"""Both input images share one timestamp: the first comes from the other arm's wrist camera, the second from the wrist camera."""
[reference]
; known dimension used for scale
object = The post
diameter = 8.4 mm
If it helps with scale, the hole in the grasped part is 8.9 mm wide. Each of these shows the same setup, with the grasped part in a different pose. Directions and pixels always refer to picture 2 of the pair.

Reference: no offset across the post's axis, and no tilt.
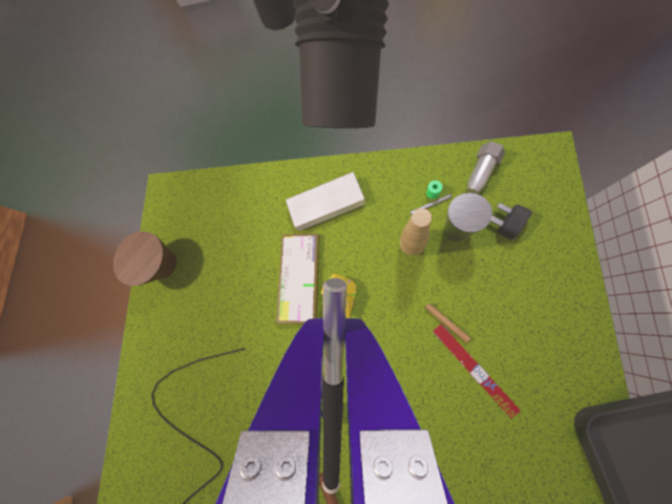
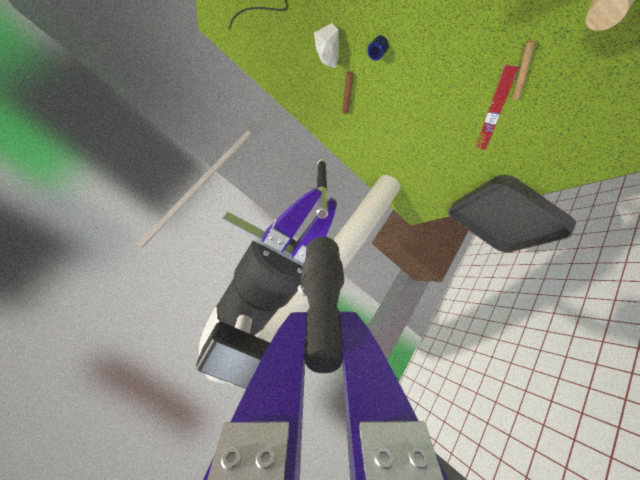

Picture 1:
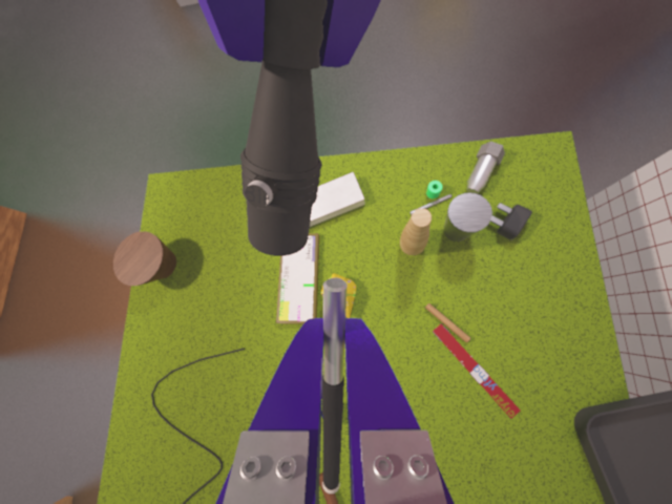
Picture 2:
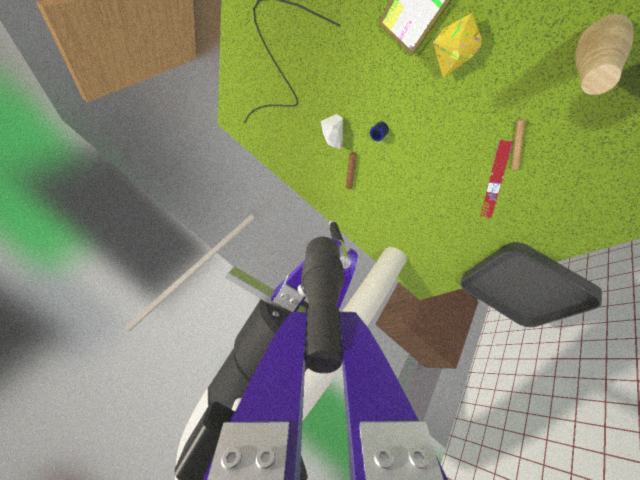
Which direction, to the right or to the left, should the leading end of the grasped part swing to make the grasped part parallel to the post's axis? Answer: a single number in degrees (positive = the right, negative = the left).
-3.7
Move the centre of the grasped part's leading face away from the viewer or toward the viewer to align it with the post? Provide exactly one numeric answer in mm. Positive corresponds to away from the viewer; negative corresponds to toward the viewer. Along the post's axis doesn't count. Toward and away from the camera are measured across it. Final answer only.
15
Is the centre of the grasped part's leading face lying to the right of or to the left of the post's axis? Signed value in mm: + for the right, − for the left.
-12
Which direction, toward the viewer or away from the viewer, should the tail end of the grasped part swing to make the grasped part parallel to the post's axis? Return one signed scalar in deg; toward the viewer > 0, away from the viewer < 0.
16.7
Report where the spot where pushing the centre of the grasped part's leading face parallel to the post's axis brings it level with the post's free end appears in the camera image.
(322, 244)
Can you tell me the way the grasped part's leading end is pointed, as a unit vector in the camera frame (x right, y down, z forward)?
[0.00, -0.51, 0.86]
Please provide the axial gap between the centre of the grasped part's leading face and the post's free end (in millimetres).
16 mm

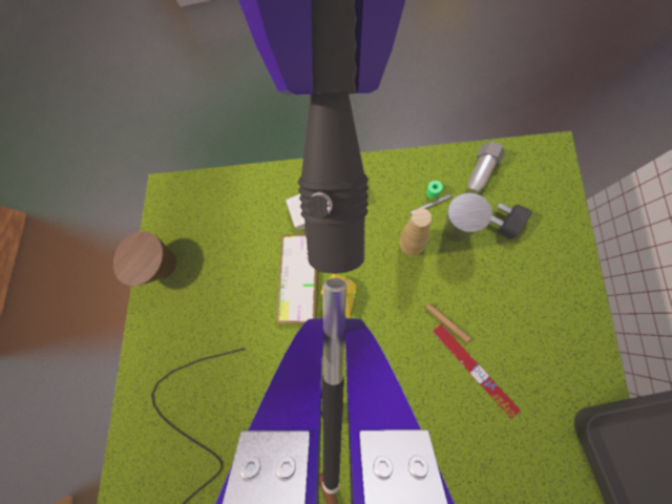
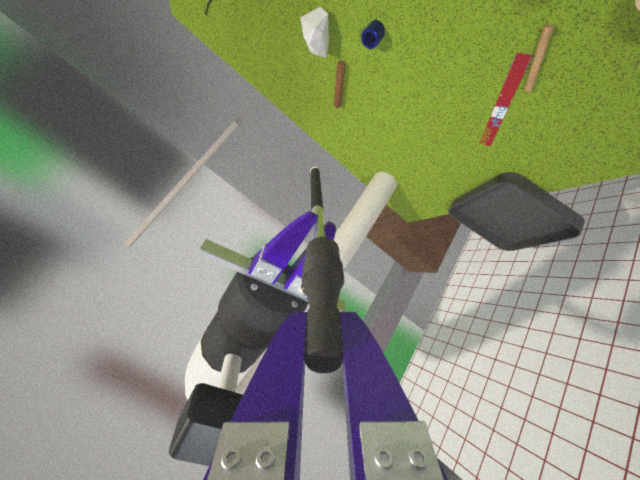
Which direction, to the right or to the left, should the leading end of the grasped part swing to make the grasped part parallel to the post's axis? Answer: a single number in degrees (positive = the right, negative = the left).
-2.1
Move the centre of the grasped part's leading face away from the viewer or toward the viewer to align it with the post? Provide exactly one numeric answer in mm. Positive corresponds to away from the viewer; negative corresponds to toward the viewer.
2
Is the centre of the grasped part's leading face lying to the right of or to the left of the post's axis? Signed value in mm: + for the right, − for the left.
2
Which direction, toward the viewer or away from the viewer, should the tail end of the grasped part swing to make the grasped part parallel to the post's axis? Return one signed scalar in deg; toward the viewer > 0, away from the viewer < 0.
-2.2
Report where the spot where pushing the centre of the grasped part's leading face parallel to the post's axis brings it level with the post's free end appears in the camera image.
(322, 243)
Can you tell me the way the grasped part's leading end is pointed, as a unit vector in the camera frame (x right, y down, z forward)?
[0.00, -0.51, 0.86]
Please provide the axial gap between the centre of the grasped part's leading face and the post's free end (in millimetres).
8 mm

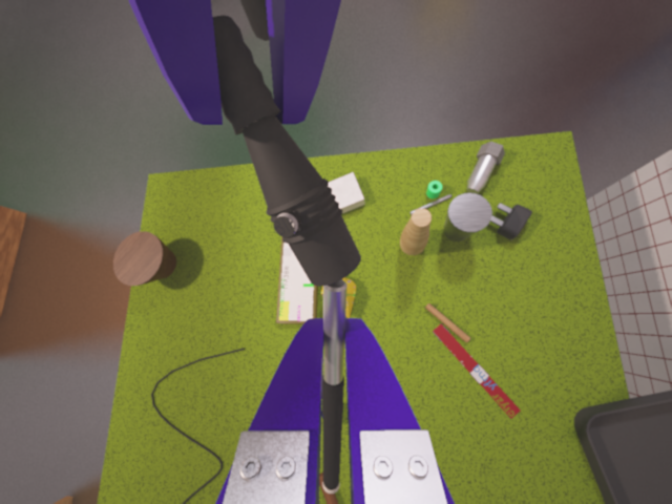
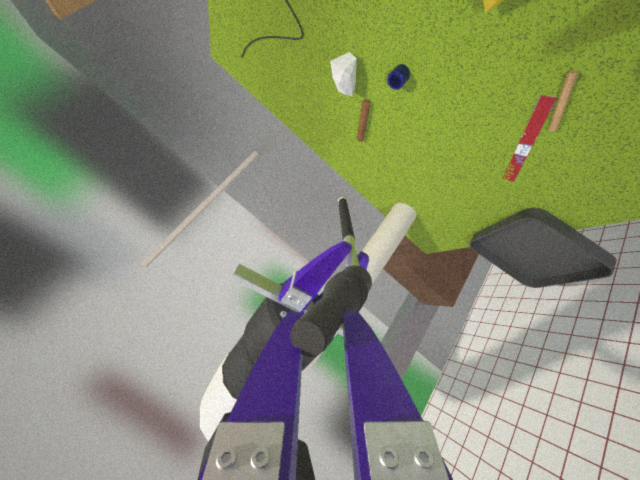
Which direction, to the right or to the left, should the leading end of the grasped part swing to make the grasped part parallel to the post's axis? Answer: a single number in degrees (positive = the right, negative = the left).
-15.9
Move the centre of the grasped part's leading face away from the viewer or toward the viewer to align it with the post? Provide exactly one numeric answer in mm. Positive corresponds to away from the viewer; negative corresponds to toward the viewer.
0
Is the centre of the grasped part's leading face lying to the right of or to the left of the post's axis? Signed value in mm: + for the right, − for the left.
0
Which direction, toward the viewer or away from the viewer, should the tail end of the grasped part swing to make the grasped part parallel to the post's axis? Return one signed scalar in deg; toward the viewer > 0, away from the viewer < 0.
-21.6
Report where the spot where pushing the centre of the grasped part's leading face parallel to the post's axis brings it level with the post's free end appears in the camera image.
(354, 275)
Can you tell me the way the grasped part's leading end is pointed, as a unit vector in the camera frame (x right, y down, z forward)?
[0.35, -0.14, 0.92]
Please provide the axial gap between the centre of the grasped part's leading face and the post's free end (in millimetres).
6 mm

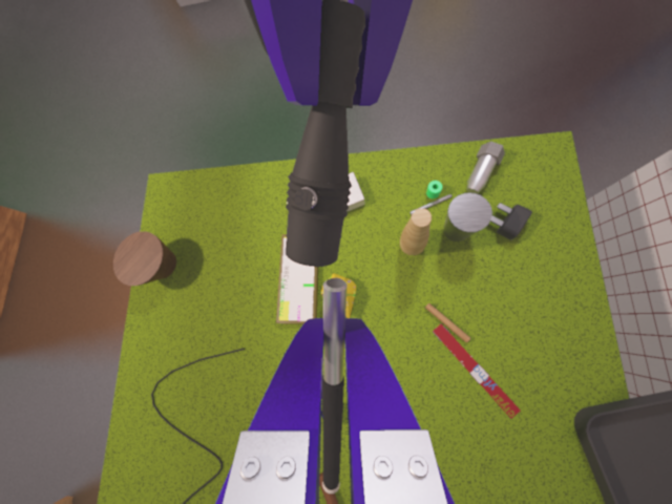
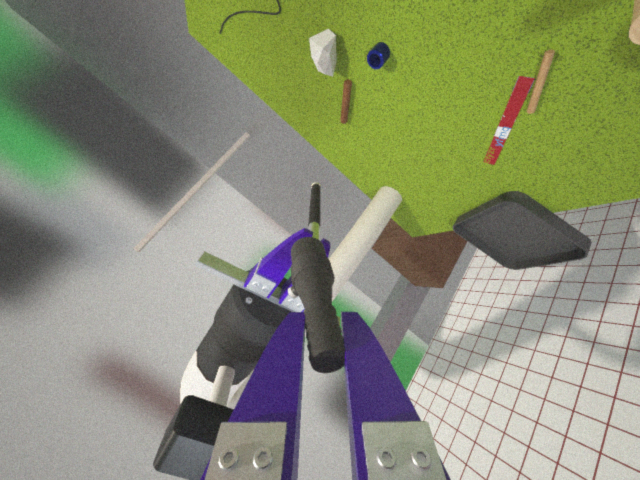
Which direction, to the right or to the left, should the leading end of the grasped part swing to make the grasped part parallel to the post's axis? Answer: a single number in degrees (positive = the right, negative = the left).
8.4
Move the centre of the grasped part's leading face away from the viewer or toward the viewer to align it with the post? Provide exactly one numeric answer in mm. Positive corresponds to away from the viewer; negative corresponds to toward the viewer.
13
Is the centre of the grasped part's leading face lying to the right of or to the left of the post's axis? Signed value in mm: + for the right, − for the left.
-3
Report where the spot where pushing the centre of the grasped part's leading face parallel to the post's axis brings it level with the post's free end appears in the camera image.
(308, 245)
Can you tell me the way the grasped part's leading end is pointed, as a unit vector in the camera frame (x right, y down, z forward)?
[-0.14, -0.50, 0.85]
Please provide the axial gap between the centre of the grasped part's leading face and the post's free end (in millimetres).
6 mm

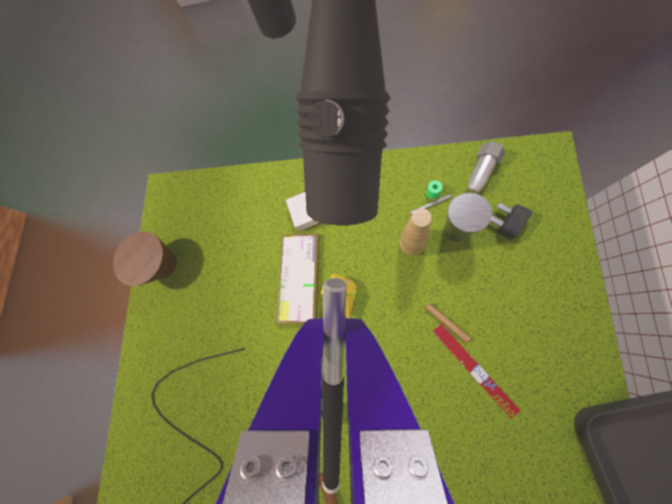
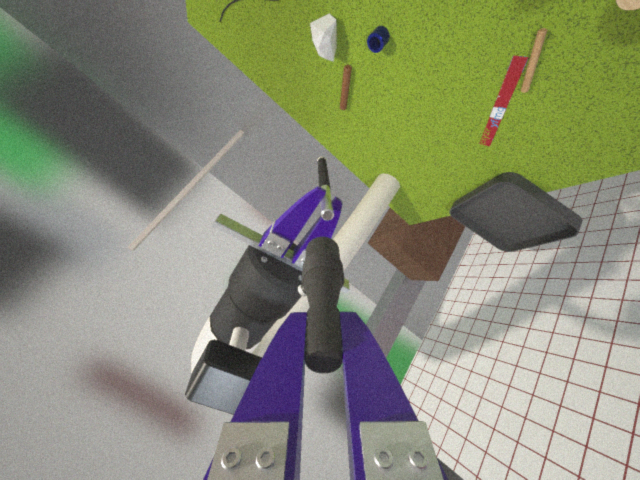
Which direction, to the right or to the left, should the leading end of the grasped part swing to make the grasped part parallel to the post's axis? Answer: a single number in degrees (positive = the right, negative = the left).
-1.4
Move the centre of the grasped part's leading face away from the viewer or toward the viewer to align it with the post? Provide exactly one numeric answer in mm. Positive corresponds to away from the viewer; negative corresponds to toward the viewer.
-8
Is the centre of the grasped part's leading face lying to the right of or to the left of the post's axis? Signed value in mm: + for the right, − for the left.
-5
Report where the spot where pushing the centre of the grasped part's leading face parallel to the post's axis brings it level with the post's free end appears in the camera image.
(321, 227)
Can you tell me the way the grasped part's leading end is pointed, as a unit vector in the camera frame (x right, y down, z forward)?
[0.00, -0.51, 0.86]
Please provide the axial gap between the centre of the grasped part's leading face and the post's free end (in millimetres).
30 mm
